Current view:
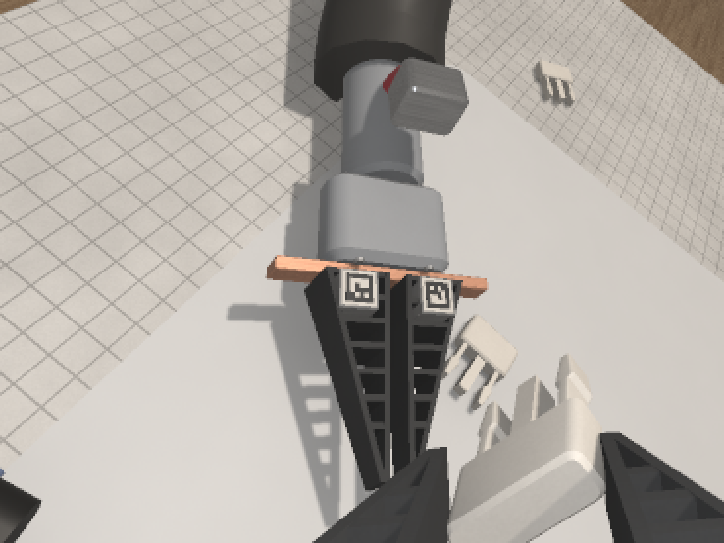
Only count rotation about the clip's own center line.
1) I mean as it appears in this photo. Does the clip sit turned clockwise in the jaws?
No
